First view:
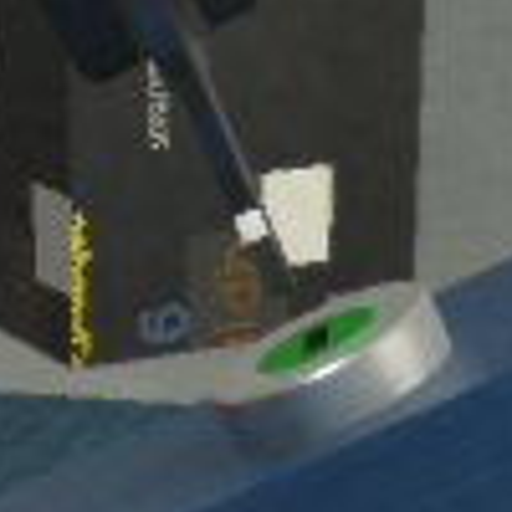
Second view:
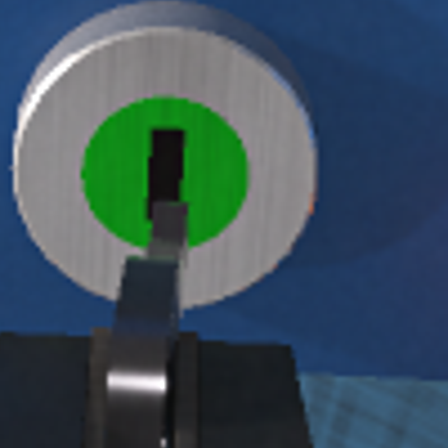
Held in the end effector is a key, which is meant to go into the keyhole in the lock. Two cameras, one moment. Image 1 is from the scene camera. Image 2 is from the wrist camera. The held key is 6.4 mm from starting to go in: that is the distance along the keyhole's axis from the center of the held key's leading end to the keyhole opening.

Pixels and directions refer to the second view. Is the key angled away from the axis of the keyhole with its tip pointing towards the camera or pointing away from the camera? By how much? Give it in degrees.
3 deg away

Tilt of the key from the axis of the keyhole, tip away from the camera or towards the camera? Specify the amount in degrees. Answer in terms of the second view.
3 deg away

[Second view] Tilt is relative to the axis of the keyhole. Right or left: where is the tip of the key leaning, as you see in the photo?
right

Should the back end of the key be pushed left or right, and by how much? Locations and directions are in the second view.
Right, 3°

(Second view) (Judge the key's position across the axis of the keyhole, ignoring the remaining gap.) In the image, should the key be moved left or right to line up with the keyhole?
Left

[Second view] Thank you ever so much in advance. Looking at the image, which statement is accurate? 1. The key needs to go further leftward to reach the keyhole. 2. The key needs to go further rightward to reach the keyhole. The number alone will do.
1

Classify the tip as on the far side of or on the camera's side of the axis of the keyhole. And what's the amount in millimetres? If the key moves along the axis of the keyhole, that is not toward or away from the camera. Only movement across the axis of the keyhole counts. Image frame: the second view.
1 mm to the far side

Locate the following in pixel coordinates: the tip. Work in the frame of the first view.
(283, 291)

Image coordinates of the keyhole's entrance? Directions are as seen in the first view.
(315, 339)

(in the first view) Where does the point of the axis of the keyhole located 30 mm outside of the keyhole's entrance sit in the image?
(196, 100)

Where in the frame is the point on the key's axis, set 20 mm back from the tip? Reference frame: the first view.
(213, 130)

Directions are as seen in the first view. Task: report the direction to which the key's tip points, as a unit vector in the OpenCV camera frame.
[0.41, 0.85, 0.34]

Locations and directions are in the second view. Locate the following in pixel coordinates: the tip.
(174, 214)

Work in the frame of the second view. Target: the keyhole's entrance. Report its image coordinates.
(165, 175)

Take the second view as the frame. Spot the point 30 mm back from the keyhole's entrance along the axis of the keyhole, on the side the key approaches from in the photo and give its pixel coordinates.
(160, 340)

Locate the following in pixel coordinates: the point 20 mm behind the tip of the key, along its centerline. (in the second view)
(158, 313)

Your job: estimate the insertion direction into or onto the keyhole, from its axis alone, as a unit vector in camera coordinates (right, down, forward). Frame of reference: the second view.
[0.02, -0.54, 0.84]

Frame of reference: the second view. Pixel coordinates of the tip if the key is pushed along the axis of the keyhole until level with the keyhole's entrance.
(175, 183)

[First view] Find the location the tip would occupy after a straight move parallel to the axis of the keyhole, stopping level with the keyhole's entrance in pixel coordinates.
(308, 341)
